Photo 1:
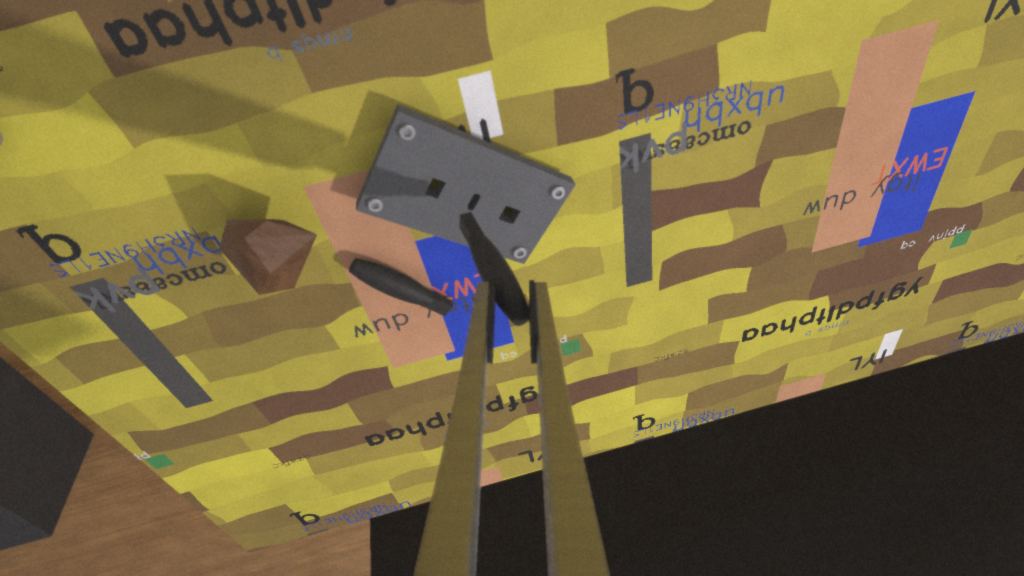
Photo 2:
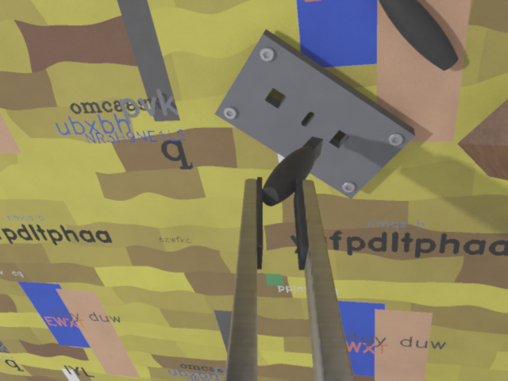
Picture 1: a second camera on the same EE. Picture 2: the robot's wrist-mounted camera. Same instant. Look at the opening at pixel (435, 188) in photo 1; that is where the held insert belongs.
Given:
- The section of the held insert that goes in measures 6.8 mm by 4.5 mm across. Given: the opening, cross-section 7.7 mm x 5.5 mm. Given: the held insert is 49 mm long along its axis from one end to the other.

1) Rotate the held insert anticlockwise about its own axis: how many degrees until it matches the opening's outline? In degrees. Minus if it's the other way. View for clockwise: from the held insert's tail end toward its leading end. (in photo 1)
-28
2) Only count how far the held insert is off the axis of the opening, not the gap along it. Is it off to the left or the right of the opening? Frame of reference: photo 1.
right
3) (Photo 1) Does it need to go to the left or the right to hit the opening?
left
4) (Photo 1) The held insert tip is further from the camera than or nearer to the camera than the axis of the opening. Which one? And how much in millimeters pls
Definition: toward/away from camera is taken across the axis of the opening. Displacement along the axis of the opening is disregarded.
further, 6.2 mm
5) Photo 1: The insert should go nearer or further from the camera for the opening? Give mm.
Nearer, 6.2 mm.
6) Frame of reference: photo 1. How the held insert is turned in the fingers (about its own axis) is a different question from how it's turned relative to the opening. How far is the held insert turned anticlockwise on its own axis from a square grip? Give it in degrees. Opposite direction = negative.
-4
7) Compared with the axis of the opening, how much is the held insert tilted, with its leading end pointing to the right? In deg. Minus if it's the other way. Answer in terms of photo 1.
-12
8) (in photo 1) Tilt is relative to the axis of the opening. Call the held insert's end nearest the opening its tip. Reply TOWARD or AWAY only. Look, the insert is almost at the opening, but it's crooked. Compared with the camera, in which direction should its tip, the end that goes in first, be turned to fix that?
AWAY
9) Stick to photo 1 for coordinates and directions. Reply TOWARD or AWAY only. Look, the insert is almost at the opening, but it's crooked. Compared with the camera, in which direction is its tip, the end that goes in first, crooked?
TOWARD
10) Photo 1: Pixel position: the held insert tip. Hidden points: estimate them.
[464, 219]
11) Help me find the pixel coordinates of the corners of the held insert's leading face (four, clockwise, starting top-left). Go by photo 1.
[459, 214], [470, 211], [470, 224], [459, 227]
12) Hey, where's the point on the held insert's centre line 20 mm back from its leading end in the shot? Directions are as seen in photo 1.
[486, 256]
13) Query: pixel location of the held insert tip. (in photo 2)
[316, 145]
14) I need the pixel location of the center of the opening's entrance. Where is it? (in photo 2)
[339, 139]
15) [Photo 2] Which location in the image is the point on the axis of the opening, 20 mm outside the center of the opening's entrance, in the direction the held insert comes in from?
[336, 164]
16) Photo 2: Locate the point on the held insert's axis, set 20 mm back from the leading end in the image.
[300, 163]
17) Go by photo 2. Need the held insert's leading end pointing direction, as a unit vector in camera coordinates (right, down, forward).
[0.41, -0.41, 0.81]
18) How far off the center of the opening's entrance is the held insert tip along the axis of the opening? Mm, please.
15.6 mm
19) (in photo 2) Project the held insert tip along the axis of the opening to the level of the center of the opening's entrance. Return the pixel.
[320, 126]
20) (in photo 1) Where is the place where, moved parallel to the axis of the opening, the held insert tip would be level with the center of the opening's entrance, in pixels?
[459, 197]
